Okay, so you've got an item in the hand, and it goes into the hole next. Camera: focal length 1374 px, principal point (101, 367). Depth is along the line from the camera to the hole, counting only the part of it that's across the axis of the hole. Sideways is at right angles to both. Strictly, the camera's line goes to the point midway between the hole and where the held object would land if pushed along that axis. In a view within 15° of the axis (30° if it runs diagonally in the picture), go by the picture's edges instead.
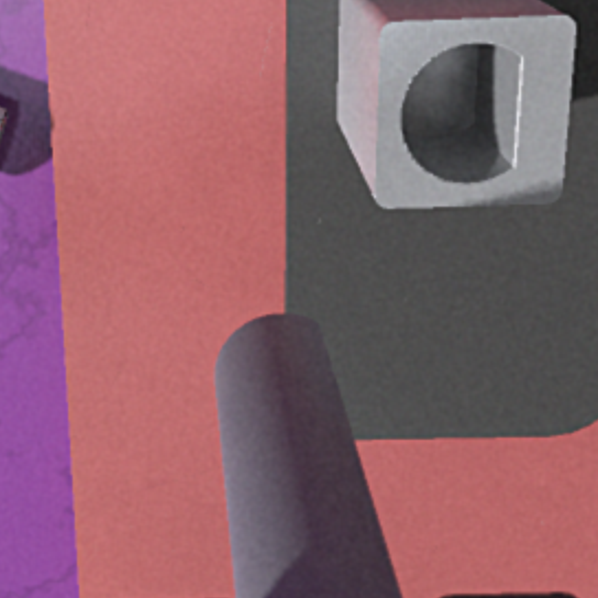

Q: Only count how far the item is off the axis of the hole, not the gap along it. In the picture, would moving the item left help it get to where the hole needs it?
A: No
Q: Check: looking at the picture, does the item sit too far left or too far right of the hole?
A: Too far left
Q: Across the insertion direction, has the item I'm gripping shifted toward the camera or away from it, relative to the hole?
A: It has shifted away from the camera.
